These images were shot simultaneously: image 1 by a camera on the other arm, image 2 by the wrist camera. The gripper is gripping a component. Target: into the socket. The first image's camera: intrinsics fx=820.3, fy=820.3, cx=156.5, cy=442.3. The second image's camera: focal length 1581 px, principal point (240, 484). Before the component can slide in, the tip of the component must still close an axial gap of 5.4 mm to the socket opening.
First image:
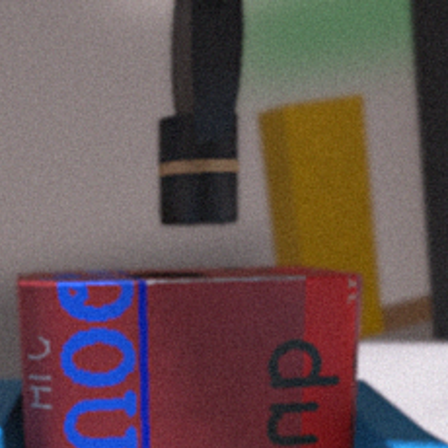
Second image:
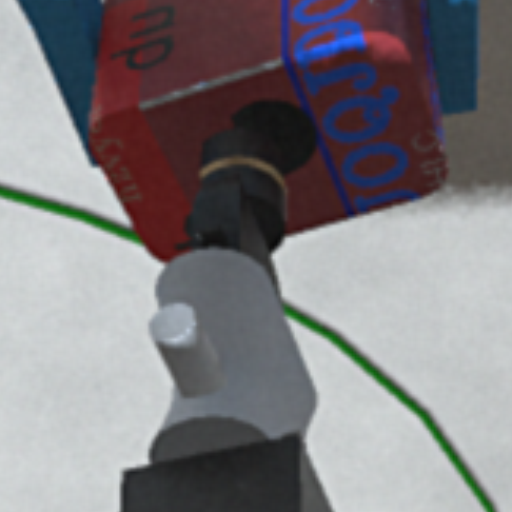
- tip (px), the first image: (205, 224)
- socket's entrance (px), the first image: (175, 274)
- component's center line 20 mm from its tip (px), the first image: (203, 25)
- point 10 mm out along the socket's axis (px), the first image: (174, 181)
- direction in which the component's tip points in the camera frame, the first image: [0.02, 0.97, 0.22]
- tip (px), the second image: (238, 163)
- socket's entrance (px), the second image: (270, 139)
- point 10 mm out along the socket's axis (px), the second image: (270, 196)
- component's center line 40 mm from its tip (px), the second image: (240, 442)
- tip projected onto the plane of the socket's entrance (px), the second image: (238, 132)
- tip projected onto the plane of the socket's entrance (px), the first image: (205, 275)

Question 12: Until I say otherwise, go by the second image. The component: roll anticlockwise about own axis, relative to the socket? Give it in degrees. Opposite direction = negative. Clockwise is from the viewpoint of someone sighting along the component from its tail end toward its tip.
-3

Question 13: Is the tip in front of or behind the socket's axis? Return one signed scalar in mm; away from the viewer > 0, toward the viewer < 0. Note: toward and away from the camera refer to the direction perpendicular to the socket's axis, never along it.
-0.9

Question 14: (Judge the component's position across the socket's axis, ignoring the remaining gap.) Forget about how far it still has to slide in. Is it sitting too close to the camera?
Yes

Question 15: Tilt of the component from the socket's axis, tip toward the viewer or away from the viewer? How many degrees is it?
toward, 2°

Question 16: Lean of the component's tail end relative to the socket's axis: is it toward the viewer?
no

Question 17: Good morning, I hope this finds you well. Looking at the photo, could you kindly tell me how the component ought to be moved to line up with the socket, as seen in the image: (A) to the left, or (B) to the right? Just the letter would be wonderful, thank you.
B

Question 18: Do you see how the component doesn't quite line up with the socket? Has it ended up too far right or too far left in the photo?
It's ended up too far left.

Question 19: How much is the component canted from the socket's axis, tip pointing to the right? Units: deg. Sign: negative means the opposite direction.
-1
